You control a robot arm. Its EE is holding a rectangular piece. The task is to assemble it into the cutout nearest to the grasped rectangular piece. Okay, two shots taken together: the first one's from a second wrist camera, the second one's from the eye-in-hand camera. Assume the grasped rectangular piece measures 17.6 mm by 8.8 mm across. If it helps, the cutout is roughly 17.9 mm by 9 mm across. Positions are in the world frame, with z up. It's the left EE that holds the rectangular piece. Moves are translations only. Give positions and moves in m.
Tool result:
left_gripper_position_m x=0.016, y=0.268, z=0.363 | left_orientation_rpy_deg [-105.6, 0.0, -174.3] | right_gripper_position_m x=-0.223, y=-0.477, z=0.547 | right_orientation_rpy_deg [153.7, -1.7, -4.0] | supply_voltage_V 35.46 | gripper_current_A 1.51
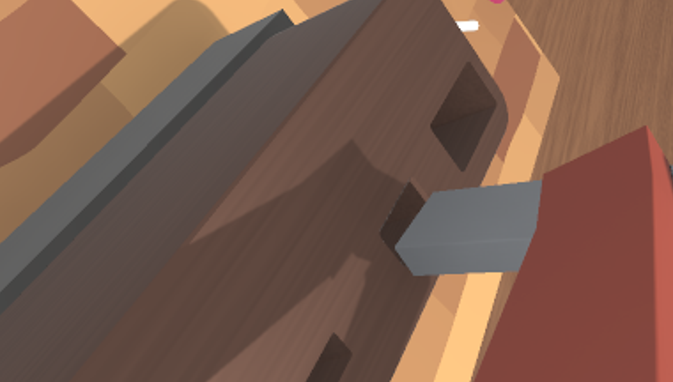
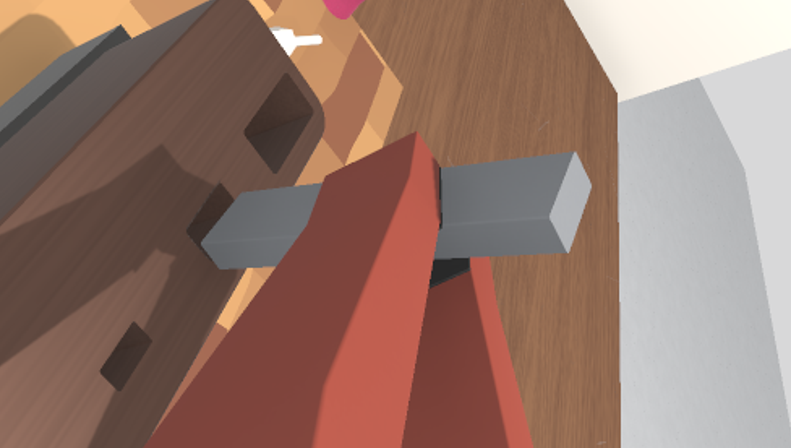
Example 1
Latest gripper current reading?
1.51 A

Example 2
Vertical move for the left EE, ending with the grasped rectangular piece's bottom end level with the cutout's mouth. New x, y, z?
x=0.016, y=0.268, z=0.361
